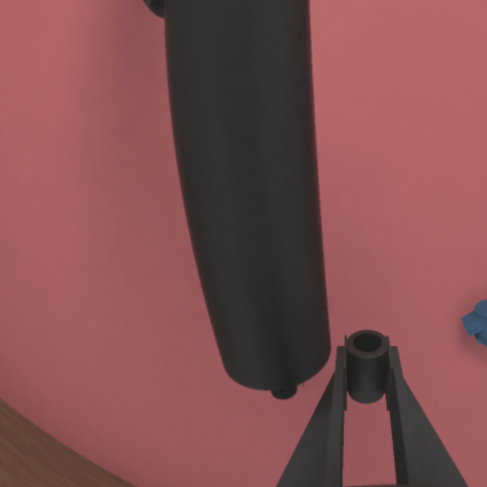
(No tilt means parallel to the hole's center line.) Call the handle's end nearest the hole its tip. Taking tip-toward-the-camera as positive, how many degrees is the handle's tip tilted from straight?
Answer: 2 degrees

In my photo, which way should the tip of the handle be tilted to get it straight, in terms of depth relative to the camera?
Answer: Away from the camera

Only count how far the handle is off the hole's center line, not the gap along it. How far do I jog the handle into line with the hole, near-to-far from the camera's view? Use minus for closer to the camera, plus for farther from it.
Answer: +18.4 mm

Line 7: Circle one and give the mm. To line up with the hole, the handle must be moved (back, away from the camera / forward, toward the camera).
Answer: Back, away from the camera, 18.4 mm

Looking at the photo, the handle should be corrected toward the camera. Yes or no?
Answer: No

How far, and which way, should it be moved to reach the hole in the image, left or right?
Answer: 26.7 mm right

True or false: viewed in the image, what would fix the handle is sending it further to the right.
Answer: True

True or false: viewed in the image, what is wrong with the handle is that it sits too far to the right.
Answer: False
